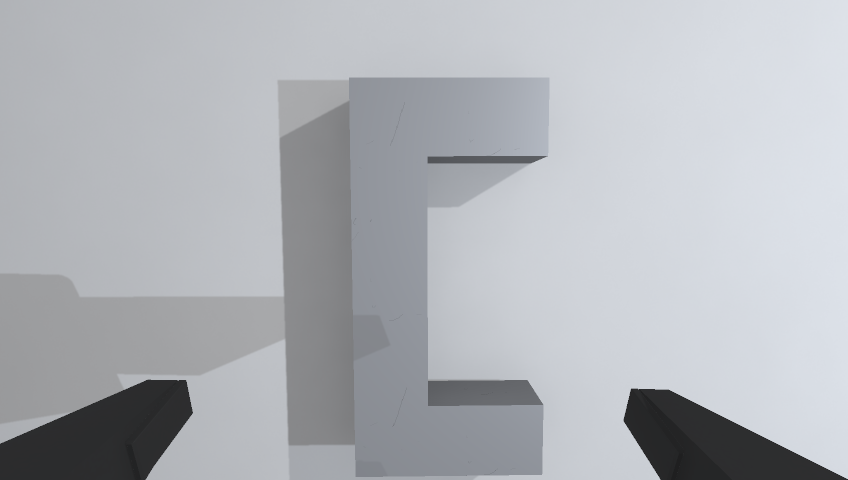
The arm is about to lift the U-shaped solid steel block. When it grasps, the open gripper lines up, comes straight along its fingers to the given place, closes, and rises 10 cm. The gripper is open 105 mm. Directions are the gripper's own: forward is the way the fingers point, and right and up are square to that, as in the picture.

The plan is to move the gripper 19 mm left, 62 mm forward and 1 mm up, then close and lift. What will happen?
It's held firmly, and lifts cleanly.

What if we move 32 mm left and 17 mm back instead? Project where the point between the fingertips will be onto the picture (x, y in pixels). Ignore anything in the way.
(246, 457)

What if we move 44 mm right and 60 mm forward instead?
(527, 291)
